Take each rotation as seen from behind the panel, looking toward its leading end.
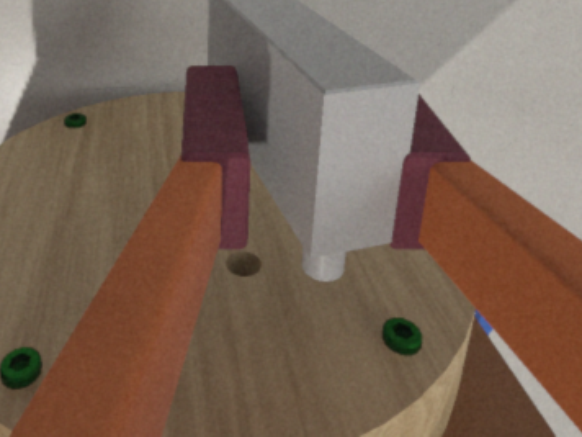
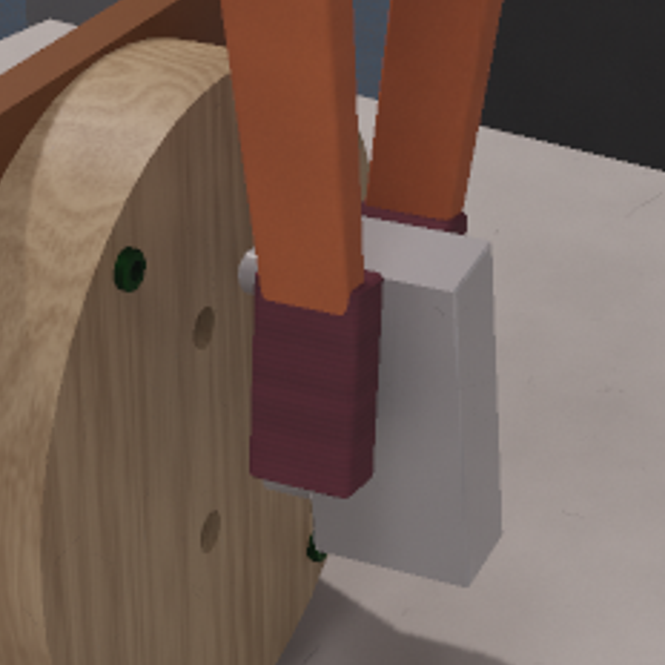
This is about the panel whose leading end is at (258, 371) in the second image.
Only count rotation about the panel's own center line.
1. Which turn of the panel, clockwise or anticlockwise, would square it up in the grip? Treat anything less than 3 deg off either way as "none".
Clockwise
